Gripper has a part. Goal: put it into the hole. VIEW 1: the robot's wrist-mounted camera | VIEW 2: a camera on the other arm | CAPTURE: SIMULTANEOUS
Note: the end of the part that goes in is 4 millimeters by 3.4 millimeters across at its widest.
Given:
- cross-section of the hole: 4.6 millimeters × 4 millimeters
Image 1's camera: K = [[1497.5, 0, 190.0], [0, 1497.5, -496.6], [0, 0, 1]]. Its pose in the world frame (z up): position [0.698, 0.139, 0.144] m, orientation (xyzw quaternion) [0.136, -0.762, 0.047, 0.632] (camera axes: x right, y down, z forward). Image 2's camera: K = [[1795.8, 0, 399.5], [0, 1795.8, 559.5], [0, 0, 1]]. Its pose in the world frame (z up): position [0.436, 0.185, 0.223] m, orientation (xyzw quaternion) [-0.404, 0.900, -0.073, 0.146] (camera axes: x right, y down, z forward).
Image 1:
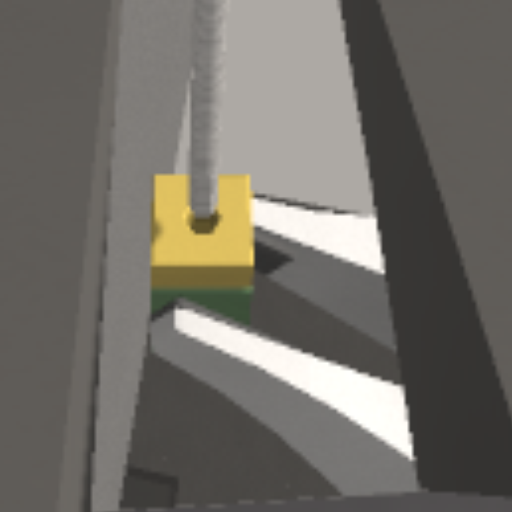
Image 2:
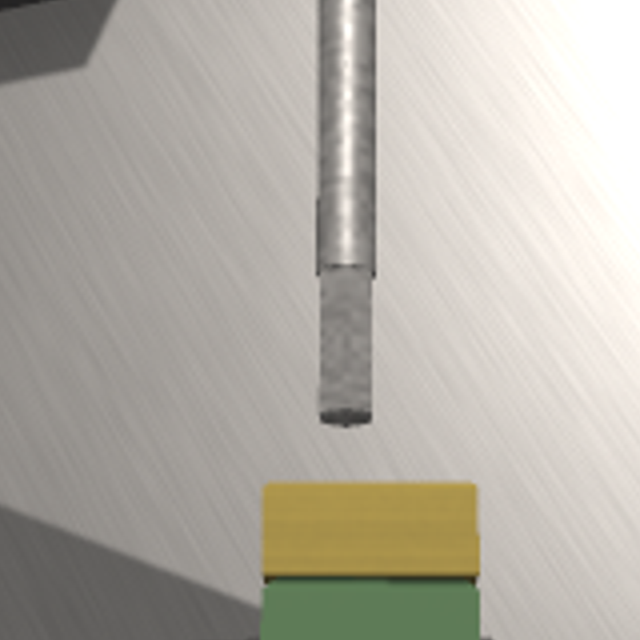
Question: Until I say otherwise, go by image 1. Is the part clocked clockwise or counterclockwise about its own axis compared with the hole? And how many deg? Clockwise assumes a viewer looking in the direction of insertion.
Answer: Unclear from this view: probably between 5 degrees clockwise and 27 degrees counterclockwise. A closer look or another angle would help.

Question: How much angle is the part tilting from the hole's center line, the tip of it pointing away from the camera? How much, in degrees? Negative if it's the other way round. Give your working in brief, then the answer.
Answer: If it were straight, the part would be seen about 30° from end-on
It's seen about 30° from end-on
Its tail end leans 30 - 30 = 0°
Final answer: 0

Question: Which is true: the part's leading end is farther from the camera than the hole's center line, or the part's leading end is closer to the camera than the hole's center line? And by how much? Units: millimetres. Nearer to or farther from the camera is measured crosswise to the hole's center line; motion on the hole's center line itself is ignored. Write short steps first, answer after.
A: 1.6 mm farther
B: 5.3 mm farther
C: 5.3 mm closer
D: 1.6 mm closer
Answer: Image 1: tip at [202, 205], hole at [201, 217]
Image 2: tip at [345, 420], hole at [370, 507]
Let g be the gap along the axis, d the offset away from image 1's camera, and s the offset to the right in image 1
s ≈ 0.1 mm
In image 1 it looks 1.5 mm out along the axis: 0.5 g + 0.87 d = 1.5
In image 2 it looks 5.7 mm out along the axis: 0.97 g + 0.01 d + 0.24 s = 5.7
Solving: g = 5.9 mm, d = -1.6 mm
Final answer: D

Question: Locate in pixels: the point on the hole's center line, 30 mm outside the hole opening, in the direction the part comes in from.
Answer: [206, 86]

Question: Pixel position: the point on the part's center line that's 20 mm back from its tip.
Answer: [206, 117]

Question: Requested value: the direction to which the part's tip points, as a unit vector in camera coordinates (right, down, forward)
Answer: [-0.02, 0.82, 0.57]

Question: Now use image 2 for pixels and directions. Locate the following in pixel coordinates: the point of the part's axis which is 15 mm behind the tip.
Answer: [346, 204]

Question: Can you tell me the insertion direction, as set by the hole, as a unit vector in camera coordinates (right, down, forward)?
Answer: [0.00, 0.98, -0.21]

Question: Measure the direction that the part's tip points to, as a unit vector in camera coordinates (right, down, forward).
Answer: [0.00, 0.98, -0.21]

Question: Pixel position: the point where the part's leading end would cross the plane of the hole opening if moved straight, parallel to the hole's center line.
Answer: [345, 507]

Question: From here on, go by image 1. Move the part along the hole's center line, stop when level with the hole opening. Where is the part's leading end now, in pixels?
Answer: [201, 229]
